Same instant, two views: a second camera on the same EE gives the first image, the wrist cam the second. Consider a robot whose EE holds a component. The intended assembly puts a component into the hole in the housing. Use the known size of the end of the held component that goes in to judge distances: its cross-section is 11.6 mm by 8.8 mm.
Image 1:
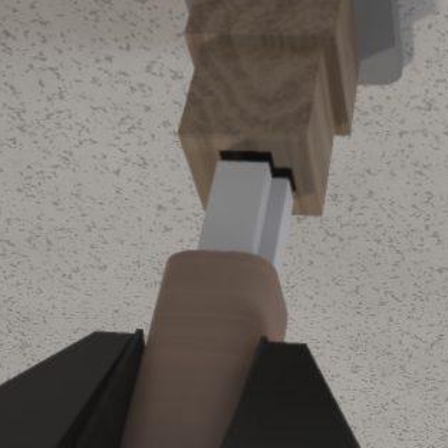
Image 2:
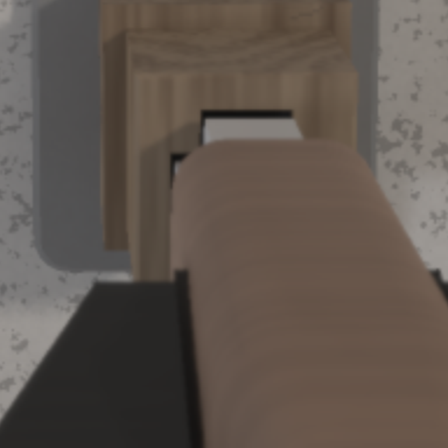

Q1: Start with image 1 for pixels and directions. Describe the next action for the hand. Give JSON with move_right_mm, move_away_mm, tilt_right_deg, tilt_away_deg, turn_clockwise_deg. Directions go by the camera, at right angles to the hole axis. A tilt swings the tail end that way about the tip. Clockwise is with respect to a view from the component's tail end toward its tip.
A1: {"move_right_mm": 0.0, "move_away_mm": 0.1, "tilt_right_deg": 0, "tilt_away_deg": 0, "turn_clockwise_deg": 0}
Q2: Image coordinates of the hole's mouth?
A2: (252,178)
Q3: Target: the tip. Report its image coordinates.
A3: (250,187)
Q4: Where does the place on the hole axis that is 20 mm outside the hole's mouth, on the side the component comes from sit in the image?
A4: (224,312)
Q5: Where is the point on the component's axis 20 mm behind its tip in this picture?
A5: (222,323)
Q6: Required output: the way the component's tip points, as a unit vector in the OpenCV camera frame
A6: [0.11, -0.76, 0.64]
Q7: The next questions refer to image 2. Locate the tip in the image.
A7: (247,193)
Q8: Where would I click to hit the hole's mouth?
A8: (245,186)
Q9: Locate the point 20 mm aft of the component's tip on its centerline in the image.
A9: (280,291)
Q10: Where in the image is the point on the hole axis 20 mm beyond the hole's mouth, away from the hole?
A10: (277,282)
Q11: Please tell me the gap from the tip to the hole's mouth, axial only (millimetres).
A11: 1
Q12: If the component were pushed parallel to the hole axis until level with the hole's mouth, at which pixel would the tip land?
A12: (245,187)
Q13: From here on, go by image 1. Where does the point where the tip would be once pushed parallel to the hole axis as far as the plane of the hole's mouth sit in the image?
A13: (251,178)
